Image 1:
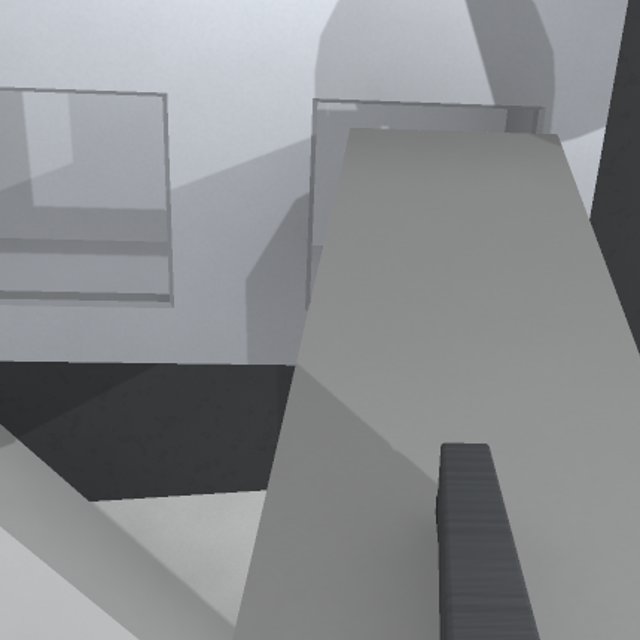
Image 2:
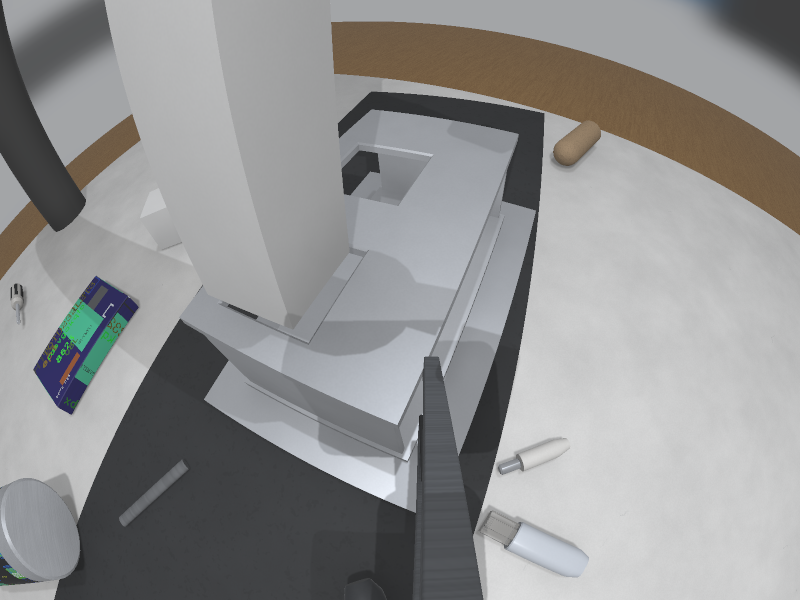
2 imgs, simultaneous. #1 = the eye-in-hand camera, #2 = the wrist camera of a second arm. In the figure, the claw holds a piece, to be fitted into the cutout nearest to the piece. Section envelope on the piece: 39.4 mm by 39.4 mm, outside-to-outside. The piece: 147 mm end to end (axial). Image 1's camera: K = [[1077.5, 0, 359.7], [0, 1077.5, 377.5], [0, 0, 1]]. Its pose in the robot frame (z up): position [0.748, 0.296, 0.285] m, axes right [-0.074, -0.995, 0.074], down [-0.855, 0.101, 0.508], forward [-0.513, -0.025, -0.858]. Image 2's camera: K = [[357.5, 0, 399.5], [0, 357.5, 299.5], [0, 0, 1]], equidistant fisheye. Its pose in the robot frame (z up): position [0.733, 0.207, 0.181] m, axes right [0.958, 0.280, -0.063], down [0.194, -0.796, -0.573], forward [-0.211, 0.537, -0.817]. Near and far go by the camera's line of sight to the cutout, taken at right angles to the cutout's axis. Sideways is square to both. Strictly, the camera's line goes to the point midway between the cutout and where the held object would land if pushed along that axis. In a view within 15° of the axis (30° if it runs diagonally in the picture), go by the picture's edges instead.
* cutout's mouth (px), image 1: (420, 213)
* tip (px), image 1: (447, 228)
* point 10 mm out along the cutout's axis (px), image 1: (426, 232)
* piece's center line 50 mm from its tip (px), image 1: (452, 341)
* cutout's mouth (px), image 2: (291, 275)
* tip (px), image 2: (278, 272)
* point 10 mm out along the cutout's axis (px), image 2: (283, 258)
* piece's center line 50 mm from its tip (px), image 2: (244, 146)
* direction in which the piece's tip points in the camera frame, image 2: [-0.01, 0.66, 0.75]
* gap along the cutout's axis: 7.3 mm
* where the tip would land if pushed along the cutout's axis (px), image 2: (284, 284)
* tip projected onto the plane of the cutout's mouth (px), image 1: (442, 214)
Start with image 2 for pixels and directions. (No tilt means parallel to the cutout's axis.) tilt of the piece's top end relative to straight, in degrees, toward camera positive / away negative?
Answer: -3.1°
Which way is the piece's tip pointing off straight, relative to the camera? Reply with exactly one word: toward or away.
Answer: toward
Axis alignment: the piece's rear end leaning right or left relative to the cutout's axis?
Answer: right
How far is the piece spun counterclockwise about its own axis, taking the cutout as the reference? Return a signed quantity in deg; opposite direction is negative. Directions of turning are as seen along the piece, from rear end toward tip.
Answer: 2.3
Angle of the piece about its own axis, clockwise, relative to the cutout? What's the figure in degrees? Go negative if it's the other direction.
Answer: -2.3
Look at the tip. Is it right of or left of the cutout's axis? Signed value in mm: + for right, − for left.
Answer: -3.9
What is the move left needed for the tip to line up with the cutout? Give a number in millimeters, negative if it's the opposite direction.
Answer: -3.9
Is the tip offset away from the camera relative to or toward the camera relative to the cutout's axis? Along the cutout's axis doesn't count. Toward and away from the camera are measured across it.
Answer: toward
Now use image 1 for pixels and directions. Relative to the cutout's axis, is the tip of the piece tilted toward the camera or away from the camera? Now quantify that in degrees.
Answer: away, 4.3°
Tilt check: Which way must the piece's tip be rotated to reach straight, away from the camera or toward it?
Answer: The tip must be rotated 4.3° toward the camera.
